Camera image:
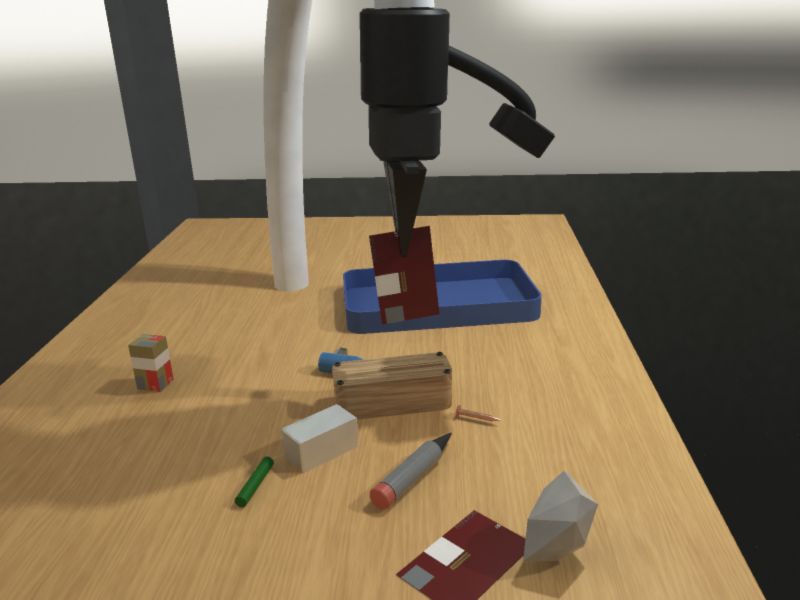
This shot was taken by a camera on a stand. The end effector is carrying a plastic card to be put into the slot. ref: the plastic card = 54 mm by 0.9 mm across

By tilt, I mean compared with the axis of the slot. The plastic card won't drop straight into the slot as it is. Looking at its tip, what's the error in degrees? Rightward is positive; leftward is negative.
+5.3°
